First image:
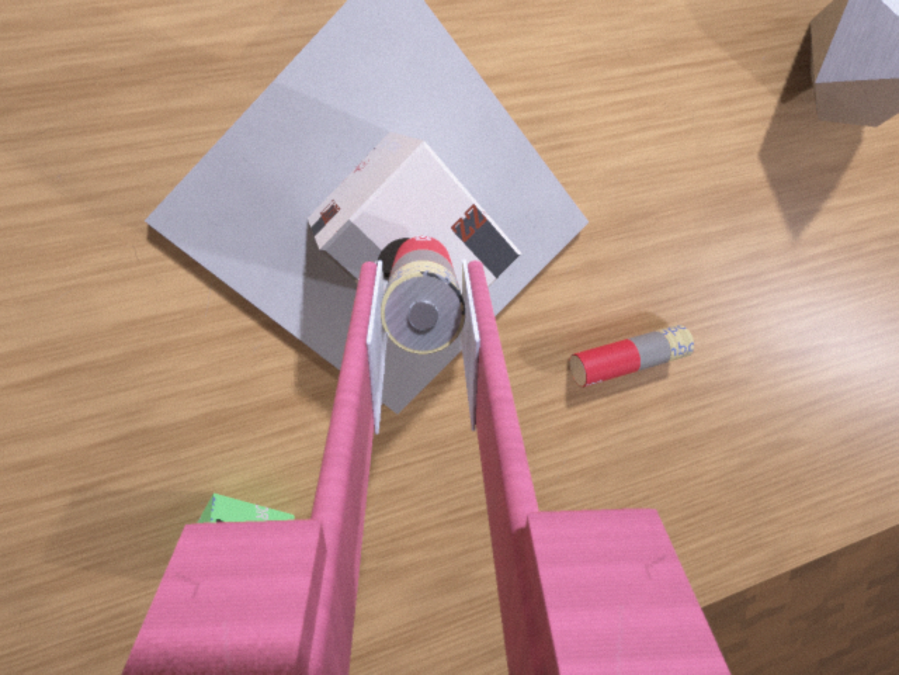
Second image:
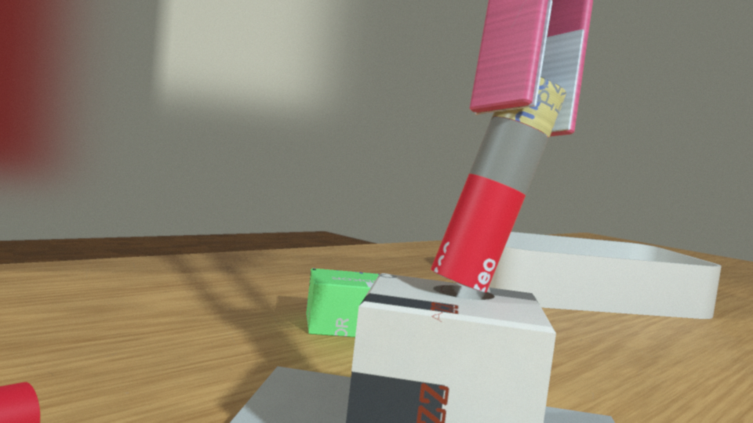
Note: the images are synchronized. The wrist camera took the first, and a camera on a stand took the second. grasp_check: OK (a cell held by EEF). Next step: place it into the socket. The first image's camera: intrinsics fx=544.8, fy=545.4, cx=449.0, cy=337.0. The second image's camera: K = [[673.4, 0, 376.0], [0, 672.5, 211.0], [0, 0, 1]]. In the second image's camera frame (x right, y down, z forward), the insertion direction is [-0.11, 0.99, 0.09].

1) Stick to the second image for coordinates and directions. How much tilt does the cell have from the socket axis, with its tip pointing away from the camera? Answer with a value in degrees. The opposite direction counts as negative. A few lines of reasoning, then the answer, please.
If it were straight, the cell would be seen about 80° from end-on
It's seen about 87° from end-on
Its tail end leans 87 - 80 = 7° farther from the camera, so its tip points closer to the camera
Answer: -7

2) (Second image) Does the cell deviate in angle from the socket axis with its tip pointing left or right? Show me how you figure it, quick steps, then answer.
Tip at x=458, y=281
50 mm back along its center line: x=519, y=129
If it were straight, that would be at x=478, y=117
The difference has a component of 42.5 px right
At about 3.37 px/mm, that's 42.5 / 3.37 = 12.6 mm
Its tail end leans asin(12.6 / 50) = 15° that way, so its tip points left
Answer: left

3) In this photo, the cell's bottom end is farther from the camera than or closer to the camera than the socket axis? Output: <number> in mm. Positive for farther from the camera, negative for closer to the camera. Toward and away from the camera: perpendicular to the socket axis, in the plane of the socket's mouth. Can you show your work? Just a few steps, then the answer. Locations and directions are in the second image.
The second image: tip at x=458, y=281, socket at x=463, y=292
The first image: tip at x=422, y=263, socket at x=405, y=266
Let g be the gap along the axis, d the offset away from the second image's camera, and s the offset to the right in the second image
s ≈ -2.1 mm
In the second image it looks 3.0 mm out along the axis: 0.98 g + 0.2 d = 3.0
In the first image it looks 5.0 mm across the axis (right is positive): -1.0 d - 0.06 s = 5.0
Solving: g = 4.1 mm, d = -4.9 mm
Answer: -4.9

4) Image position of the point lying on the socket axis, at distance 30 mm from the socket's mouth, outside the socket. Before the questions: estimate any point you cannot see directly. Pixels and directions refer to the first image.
x=429, y=294

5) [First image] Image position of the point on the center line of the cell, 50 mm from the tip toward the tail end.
x=423, y=298

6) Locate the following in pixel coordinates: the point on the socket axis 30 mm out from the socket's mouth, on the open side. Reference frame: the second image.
x=475, y=196

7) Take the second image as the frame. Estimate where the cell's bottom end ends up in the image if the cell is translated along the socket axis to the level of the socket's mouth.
x=456, y=294

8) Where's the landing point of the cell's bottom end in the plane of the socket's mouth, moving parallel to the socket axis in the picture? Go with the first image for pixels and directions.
x=419, y=260

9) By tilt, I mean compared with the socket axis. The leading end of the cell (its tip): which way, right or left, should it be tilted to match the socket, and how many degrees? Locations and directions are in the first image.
Left, 15°
